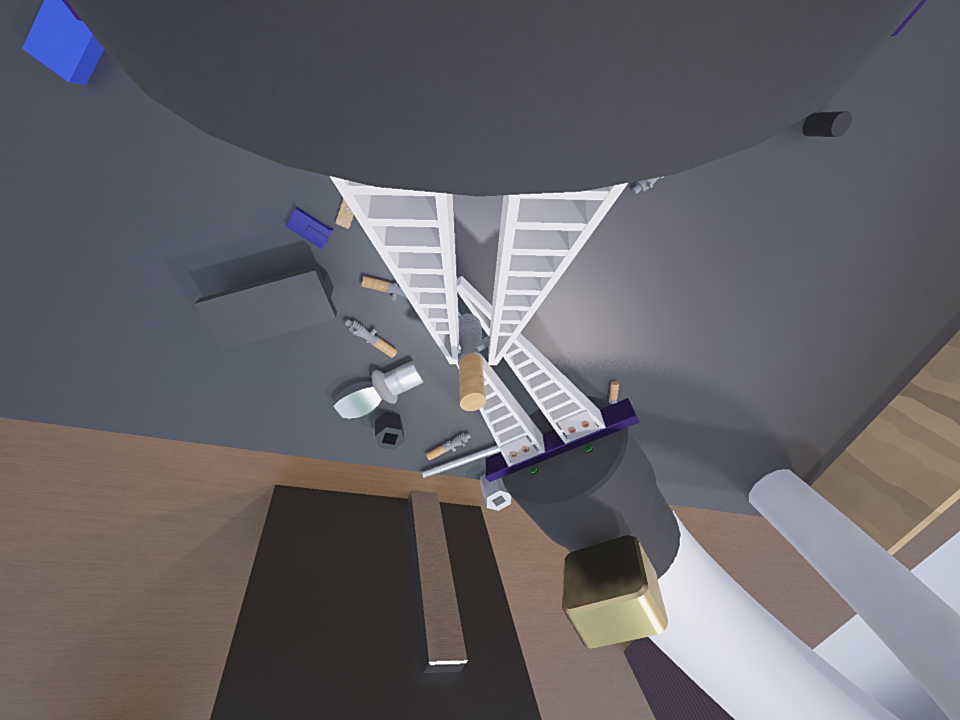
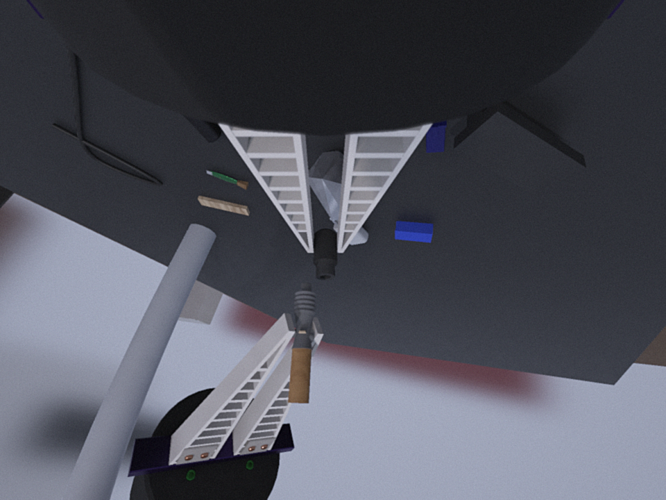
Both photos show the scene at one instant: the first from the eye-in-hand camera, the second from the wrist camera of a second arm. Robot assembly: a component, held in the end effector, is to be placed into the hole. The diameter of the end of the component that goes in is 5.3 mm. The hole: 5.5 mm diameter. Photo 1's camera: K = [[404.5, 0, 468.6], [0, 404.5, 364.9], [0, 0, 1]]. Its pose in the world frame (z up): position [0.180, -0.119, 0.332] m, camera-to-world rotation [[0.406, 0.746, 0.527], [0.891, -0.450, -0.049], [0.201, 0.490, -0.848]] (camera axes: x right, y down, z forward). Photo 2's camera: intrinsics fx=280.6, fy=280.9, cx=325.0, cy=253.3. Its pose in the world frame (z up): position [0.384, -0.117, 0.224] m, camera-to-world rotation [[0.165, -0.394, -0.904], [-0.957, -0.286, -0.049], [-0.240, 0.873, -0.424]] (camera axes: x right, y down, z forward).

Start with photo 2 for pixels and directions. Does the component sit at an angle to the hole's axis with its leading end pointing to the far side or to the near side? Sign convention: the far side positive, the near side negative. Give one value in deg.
1
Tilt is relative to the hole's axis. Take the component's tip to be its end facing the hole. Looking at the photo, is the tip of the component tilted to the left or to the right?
To the right.
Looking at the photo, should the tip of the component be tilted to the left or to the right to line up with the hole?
To the left.
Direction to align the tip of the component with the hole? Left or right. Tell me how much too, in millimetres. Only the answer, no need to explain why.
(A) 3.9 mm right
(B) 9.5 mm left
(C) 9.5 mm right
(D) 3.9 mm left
C
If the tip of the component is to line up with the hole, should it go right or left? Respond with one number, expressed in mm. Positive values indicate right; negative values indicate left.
9.5
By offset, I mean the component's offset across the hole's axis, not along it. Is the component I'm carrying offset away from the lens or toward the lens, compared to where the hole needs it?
It's offset toward the lens.
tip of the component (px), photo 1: (467, 318)
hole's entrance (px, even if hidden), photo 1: (442, 311)
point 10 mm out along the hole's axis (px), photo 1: (440, 324)
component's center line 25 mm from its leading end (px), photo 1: (470, 353)
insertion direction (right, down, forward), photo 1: [0.01, -0.60, 0.80]
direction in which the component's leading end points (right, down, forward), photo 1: [-0.03, -0.60, 0.80]
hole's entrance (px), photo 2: (325, 277)
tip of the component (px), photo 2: (306, 284)
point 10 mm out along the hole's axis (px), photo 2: (325, 296)
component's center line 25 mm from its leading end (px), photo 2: (302, 337)
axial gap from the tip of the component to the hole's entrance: 6.0 mm
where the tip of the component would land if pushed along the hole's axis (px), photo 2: (306, 273)
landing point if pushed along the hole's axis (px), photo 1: (468, 311)
